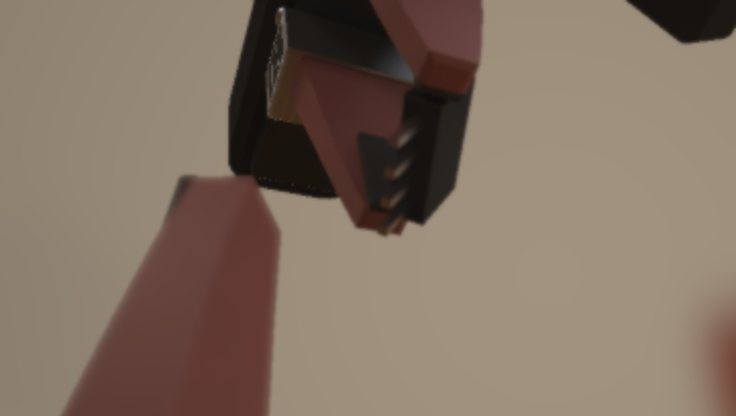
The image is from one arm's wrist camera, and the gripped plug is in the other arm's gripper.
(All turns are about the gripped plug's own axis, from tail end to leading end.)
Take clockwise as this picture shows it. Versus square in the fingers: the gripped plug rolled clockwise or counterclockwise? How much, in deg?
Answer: Counterclockwise, 14°
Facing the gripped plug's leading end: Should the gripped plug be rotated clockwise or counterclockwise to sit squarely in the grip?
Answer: Clockwise
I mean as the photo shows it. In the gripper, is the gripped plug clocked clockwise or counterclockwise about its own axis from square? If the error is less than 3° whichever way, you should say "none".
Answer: Counterclockwise
